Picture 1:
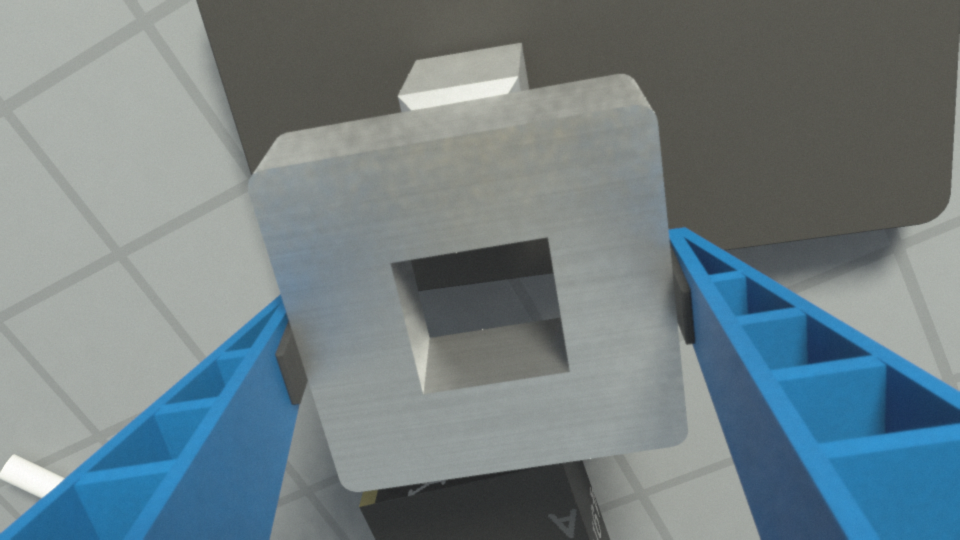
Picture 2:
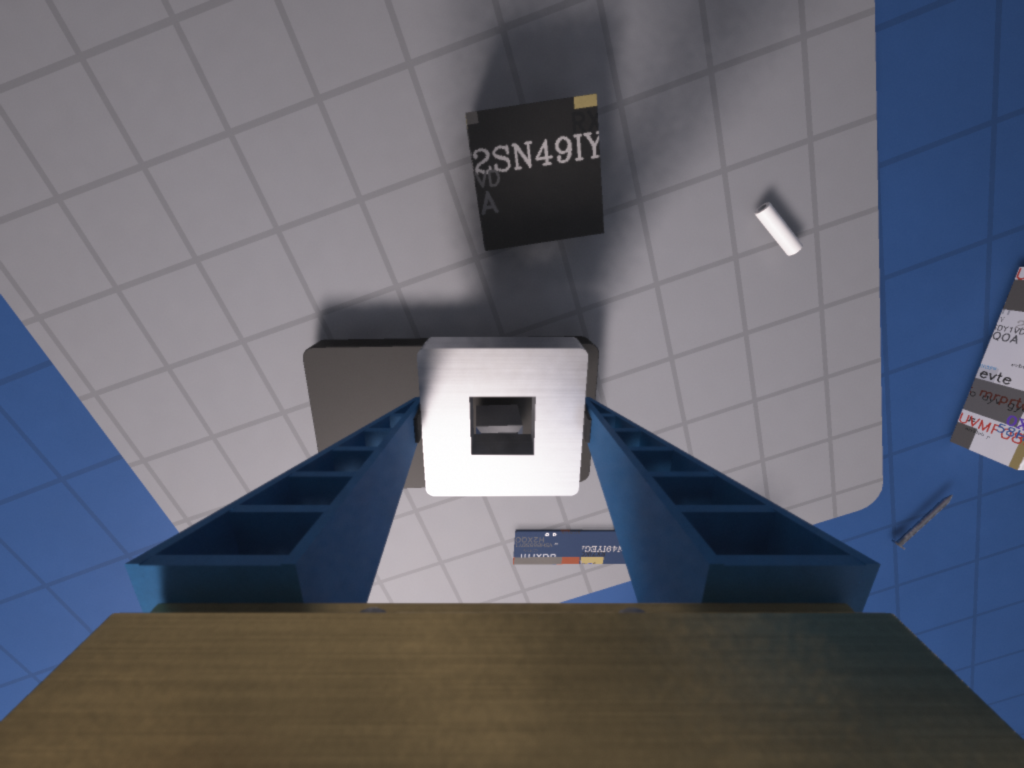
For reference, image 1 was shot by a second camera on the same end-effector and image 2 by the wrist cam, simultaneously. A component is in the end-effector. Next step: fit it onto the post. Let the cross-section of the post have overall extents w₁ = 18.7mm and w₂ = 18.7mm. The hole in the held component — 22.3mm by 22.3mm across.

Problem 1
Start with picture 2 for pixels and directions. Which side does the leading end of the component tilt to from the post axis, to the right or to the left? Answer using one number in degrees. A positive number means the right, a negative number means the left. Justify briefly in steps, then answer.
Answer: Leading end at [502, 407]
10 mm back along its center line: [502, 418]
If it were straight, that would be at [504, 418]
The difference has a component of 1.7 px to the left
At about 2.8 px/mm, that's 1.7 / 2.8 = 0.6 mm
Its rear end leans asin(0.6 / 10) = 3° that way, so its leading end points to the right
So: 3

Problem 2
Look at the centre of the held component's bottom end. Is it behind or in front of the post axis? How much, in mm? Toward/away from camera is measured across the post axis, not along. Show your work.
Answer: Picture 2: leading end at [502, 407], post at [499, 449]
Picture 1: leading end at [483, 268], post at [467, 148]
Let g be the gap along the axis, d the offset away from picture 2's camera, and s the offset to the right in picture 2
s ≈ 3.2 mm
In picture 2 it looks -15.3 mm out along the axis: 0.48 g + 0.88 d - 0.02 s = -15.3
In picture 1 it looks 18.1 mm out along the axis: 0.34 g - 0.82 d + 0.47 s = 18.1
Solving: g = 3.0 mm, d = -19.0 mm
So: 19.0 mm in front

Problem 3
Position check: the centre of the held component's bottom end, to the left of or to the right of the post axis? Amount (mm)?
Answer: 3.2 mm right
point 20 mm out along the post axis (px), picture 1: [456, 198]
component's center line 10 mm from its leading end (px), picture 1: [482, 297]
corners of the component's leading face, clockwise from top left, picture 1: [269, 135], [636, 70], [669, 384], [357, 431]
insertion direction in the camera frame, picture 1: [0.06, -0.45, 0.89]
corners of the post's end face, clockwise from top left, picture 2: [481, 433], [518, 432], [517, 464], [481, 465]
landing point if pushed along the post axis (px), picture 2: [502, 404]
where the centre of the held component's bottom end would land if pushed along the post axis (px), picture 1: [484, 259]
